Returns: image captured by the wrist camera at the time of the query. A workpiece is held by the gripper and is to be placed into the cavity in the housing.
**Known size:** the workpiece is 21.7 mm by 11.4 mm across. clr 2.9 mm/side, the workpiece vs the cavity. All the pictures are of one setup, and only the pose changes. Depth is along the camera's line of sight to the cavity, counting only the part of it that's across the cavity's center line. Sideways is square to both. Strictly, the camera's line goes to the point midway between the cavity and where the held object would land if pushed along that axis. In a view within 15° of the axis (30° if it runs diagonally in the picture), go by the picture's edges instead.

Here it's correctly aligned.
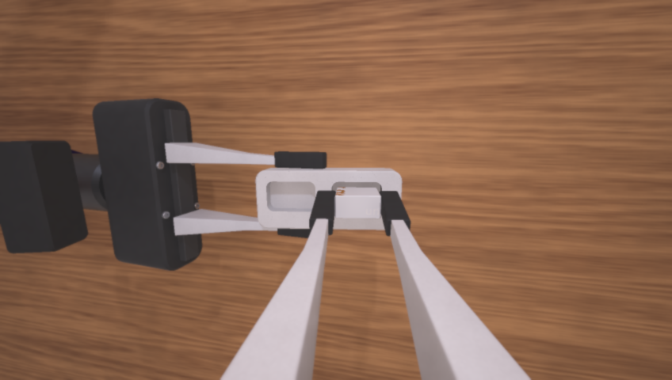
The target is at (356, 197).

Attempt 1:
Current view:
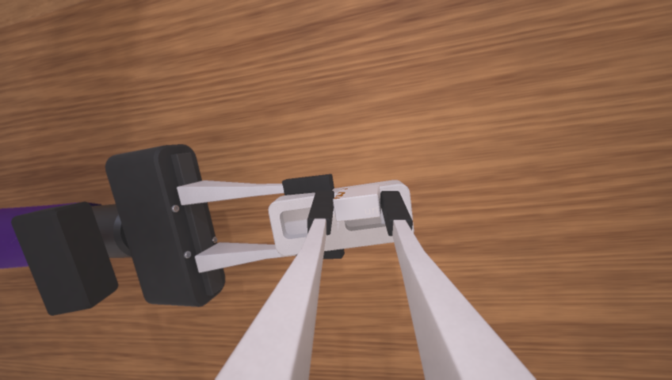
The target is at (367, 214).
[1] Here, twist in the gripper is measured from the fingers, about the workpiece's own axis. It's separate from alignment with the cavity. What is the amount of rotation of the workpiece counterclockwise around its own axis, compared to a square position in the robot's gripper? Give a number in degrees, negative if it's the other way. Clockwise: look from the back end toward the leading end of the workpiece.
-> 9.9

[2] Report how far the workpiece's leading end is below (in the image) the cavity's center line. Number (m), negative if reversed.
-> -0.011

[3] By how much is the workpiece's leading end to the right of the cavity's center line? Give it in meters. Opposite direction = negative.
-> -0.004

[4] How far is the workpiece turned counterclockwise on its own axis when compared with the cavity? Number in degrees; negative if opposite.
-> 1.0

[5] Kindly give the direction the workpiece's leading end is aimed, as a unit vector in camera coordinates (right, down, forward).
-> [0.18, -0.22, 0.96]

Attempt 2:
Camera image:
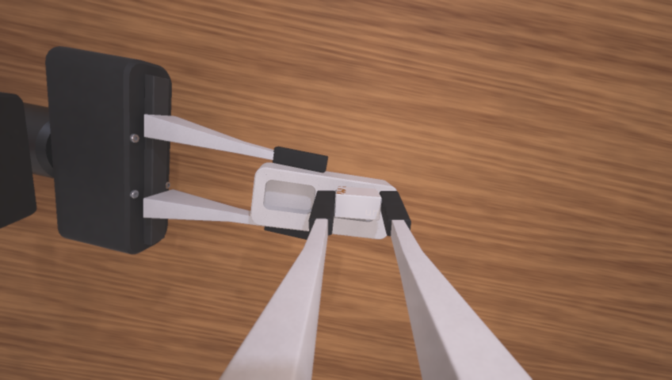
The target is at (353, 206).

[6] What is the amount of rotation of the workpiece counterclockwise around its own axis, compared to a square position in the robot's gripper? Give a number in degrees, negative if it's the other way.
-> -4.0

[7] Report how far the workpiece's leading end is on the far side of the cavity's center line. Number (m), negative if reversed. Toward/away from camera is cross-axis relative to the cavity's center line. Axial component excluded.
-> -0.005

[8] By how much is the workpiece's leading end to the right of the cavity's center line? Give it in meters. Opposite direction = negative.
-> 0.004

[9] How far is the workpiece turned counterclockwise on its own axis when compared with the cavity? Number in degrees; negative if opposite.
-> 6.1

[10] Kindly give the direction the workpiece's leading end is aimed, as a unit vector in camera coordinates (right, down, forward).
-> [0.05, -0.18, 0.98]

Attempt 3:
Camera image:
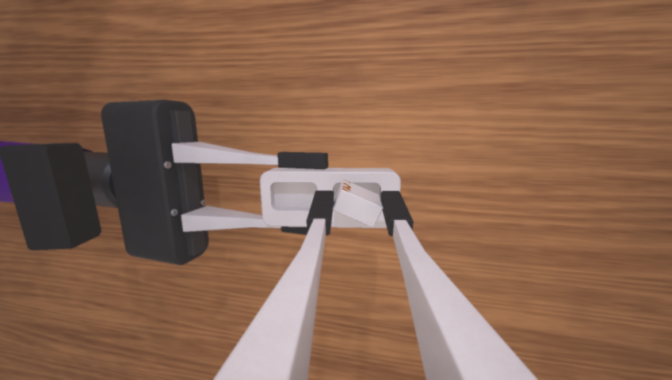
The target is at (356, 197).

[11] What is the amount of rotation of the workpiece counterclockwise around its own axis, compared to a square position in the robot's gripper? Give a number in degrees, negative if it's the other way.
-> -23.6

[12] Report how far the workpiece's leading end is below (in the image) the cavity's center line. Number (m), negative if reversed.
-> -0.002

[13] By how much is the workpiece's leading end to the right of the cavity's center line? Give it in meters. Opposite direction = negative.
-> 0.000

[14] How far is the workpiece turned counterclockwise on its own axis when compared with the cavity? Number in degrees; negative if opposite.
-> -23.7

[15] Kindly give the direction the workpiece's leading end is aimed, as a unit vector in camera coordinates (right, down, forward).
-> [0.06, -0.25, 0.97]

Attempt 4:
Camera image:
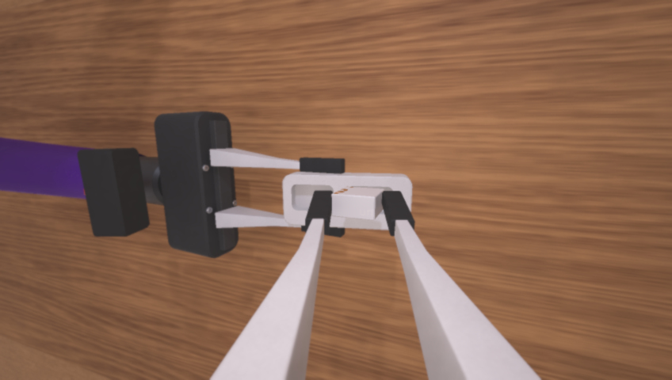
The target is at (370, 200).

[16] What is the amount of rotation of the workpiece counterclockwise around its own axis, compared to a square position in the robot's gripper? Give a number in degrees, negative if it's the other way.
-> -0.1

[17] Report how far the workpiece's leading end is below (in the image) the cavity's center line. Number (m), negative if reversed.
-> -0.005

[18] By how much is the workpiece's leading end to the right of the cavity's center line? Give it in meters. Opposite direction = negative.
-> -0.002

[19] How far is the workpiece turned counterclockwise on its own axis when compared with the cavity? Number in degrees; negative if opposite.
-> 0.0

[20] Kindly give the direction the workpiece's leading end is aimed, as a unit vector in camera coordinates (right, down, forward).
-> [0.36, -0.17, 0.92]

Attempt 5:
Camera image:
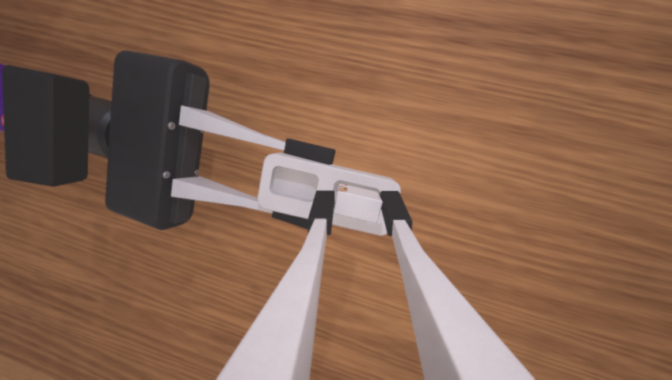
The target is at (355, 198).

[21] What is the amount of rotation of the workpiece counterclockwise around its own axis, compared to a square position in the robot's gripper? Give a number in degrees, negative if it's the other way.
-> -12.7

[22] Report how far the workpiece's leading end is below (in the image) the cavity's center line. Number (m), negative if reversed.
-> -0.002

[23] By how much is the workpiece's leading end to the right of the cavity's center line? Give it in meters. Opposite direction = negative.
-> 0.000

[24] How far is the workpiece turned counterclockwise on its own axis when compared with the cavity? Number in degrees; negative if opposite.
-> 0.0

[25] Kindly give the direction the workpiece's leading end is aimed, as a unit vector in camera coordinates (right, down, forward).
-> [0.05, -0.18, 0.98]

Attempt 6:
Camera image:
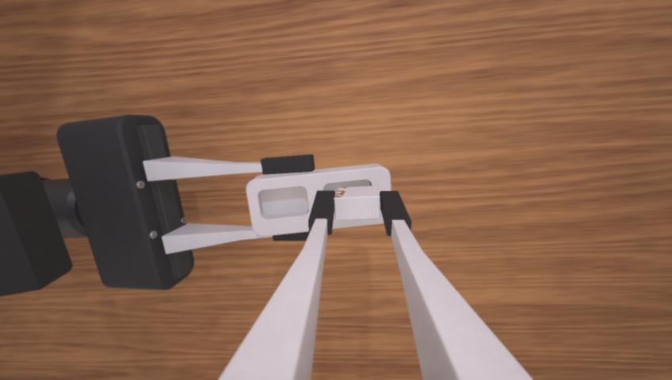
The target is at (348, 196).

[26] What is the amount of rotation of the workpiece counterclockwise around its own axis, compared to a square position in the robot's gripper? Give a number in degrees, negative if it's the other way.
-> 3.9

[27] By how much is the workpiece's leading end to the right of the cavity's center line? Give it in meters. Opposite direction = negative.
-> 0.005

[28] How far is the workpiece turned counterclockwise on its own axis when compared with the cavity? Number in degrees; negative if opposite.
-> -1.3

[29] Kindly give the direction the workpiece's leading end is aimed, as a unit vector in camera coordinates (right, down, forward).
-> [0.11, -0.22, 0.97]

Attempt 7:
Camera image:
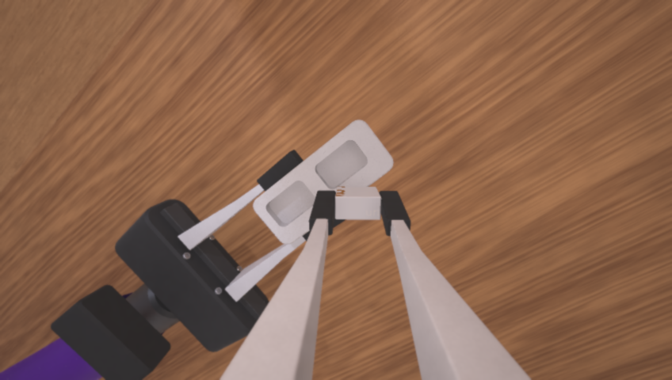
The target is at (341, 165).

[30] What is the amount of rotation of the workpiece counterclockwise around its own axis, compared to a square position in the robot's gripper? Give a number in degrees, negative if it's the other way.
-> 0.0

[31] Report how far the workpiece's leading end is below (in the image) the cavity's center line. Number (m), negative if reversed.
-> 0.017

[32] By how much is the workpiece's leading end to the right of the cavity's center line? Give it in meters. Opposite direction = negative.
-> 0.009

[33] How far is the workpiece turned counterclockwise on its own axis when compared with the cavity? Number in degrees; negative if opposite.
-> -38.0

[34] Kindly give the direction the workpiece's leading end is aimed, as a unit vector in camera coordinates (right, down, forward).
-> [0.04, -0.22, 0.97]
